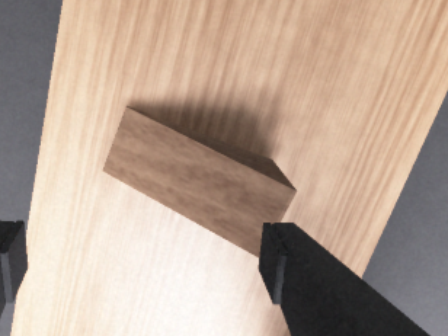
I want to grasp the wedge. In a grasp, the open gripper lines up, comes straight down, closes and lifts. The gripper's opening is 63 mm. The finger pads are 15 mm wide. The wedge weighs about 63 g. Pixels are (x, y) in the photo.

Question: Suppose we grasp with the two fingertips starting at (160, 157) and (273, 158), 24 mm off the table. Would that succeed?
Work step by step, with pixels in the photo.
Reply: Way in: a finger hits the wedge at (283, 185).
Answer: No.
